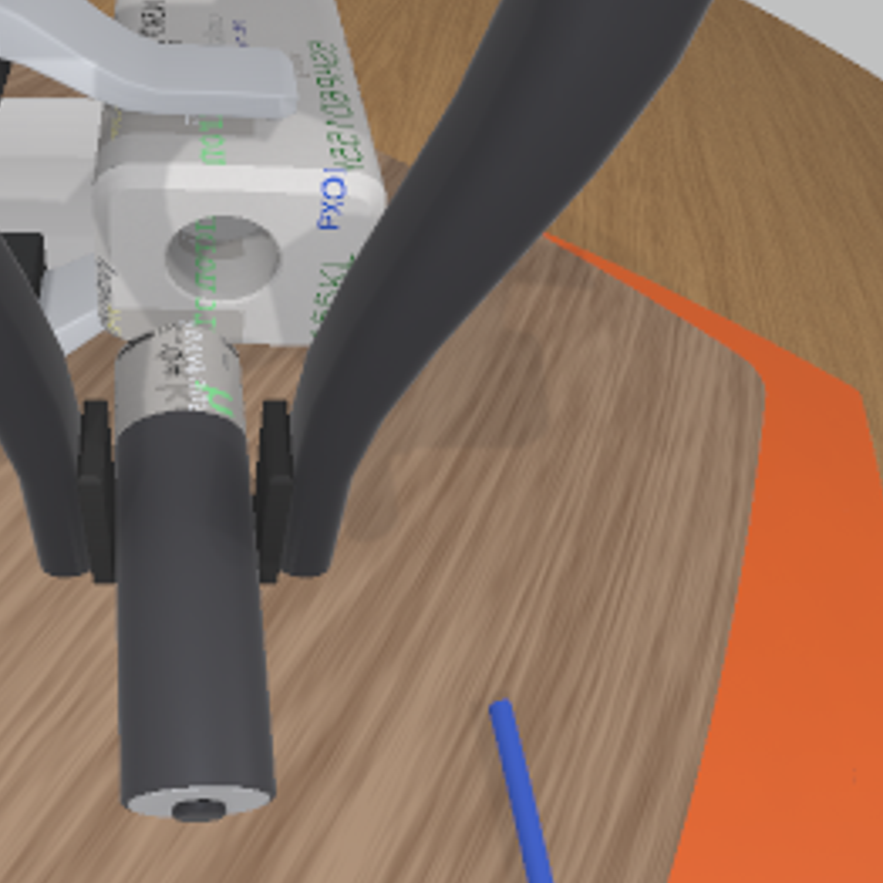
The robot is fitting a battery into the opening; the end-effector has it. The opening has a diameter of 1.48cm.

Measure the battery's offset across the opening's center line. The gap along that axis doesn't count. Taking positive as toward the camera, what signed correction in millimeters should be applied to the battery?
-2.0 mm
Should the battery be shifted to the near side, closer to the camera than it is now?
No
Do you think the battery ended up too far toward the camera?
Yes
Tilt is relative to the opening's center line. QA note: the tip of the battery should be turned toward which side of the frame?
Right
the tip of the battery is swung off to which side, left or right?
left
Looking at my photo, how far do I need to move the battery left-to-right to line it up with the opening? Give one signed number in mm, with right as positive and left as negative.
+5.7 mm
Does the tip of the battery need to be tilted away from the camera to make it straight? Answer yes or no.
yes
